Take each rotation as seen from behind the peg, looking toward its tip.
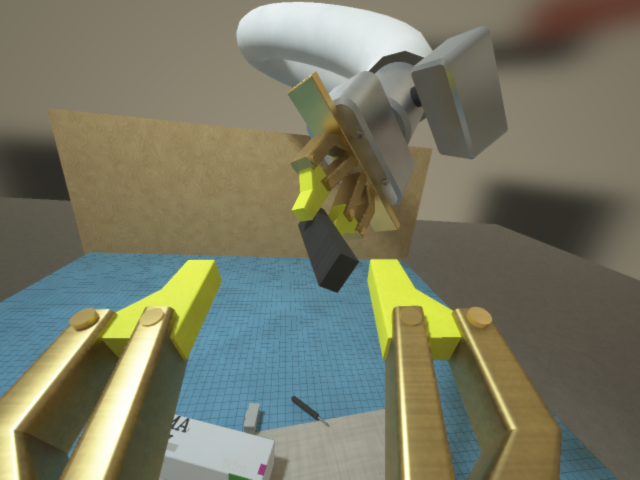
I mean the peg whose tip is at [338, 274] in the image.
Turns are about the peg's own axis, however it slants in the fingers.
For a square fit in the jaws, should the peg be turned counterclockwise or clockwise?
Counterclockwise
